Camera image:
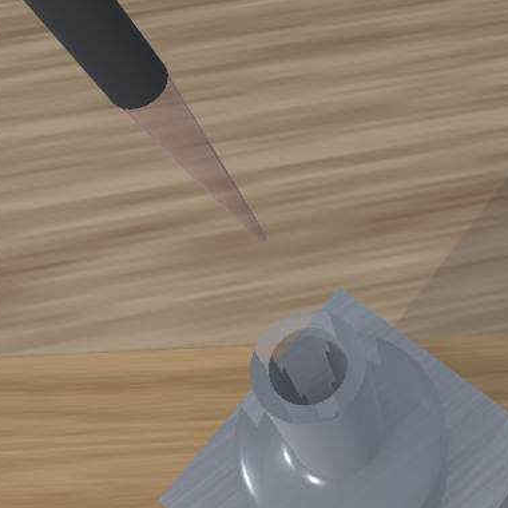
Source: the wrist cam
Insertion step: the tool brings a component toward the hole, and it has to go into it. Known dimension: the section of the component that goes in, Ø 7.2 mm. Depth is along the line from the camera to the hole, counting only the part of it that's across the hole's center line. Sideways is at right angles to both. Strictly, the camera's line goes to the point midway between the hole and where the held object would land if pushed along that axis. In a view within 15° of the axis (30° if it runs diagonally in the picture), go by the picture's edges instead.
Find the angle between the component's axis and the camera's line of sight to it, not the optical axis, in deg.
31.0 deg
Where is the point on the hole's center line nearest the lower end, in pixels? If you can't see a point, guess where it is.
(299, 346)
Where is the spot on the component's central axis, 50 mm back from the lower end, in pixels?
(130, 73)
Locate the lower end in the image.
(262, 238)
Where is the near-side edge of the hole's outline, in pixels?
(323, 400)
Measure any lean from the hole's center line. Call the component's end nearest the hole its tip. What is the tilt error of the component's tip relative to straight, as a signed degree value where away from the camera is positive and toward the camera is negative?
-5.2°
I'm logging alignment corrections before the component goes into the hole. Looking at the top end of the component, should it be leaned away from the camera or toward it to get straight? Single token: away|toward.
toward
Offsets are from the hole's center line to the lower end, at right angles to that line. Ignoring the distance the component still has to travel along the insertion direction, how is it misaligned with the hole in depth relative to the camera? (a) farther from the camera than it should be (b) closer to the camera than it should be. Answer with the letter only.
a
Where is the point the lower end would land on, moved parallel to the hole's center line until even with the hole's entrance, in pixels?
(273, 262)
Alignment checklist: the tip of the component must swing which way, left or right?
left
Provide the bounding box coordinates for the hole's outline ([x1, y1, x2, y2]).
[268, 327, 347, 405]
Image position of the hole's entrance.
(308, 365)
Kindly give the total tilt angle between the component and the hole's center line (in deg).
9.2 deg
